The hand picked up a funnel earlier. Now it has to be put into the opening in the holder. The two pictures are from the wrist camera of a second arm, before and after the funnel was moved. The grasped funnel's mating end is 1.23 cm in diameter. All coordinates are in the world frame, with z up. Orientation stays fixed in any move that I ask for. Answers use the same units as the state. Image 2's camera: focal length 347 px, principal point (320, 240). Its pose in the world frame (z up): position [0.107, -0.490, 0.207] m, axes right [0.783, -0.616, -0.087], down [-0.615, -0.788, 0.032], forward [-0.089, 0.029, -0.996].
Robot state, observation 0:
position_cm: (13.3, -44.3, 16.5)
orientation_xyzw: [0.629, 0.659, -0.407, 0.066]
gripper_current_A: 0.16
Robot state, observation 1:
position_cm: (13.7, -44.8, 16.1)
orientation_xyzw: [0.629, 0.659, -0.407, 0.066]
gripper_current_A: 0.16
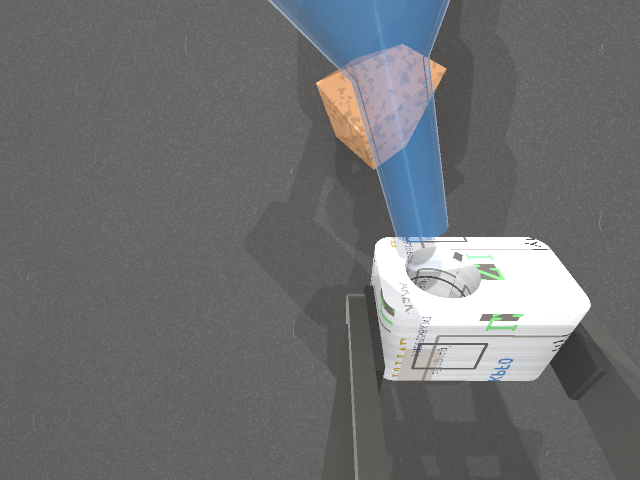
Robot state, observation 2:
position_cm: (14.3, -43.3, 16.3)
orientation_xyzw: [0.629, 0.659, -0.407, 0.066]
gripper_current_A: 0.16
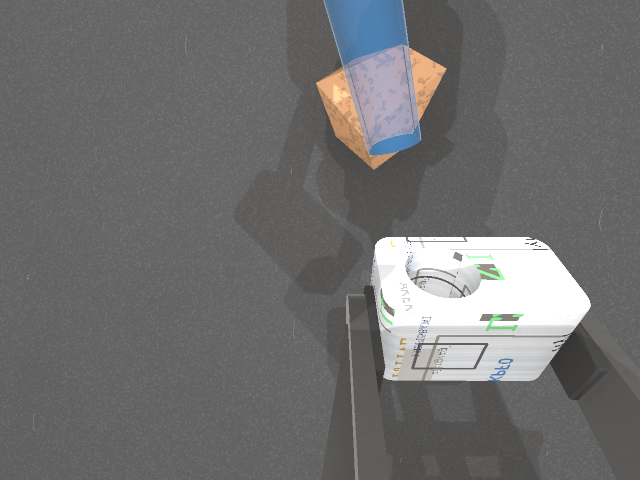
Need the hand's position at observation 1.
(13.7, -44.8, 16.1)
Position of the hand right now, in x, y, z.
(14.3, -43.3, 16.3)
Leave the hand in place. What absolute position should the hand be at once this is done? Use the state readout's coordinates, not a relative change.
(14.3, -43.3, 16.3)
